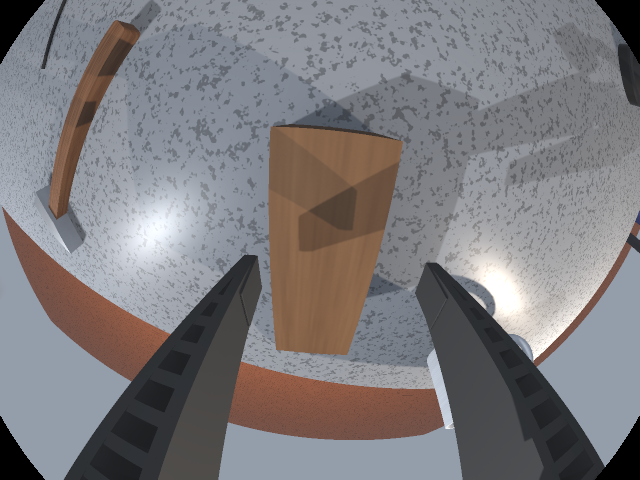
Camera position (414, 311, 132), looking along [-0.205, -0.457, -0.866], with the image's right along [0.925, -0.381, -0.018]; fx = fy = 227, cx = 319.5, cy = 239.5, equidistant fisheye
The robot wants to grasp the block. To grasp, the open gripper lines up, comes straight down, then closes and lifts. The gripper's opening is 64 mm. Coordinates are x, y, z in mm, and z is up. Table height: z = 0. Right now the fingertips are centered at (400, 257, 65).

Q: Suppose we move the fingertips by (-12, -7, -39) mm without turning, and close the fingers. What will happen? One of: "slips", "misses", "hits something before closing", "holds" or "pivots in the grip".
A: holds
